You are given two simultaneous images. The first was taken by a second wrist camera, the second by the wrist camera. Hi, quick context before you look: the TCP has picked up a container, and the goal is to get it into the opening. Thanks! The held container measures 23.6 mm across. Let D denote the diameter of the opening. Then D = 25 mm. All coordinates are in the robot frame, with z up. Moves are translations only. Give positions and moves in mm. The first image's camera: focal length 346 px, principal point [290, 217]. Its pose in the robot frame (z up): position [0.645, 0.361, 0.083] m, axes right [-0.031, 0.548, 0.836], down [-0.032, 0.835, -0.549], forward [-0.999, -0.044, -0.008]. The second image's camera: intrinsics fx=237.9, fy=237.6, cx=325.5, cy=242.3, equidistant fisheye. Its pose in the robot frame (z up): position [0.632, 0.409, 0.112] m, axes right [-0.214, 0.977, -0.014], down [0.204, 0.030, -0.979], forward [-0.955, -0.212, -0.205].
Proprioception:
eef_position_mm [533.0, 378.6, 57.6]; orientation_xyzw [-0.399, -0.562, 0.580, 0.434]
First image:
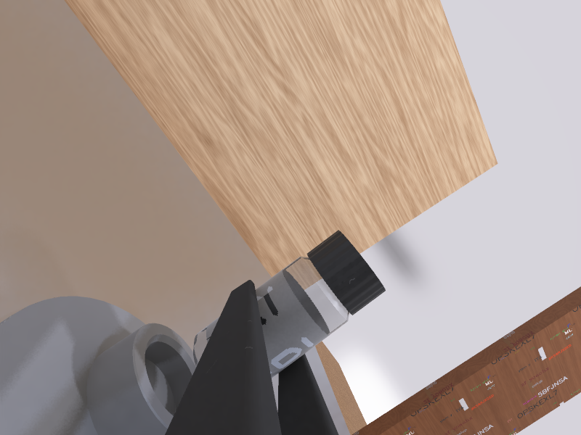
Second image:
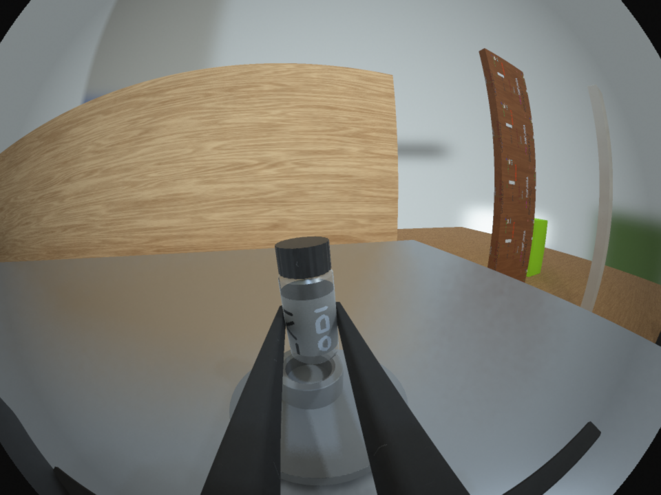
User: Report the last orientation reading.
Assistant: [-0.399, -0.562, 0.580, 0.434]

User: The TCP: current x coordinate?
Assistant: 533.0 mm

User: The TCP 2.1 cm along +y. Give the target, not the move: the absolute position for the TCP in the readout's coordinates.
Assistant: [533.0, 399.6, 57.6]

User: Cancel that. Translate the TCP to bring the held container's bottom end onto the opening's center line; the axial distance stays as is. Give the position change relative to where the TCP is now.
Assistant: [-1.3, -4.5, 0.0]
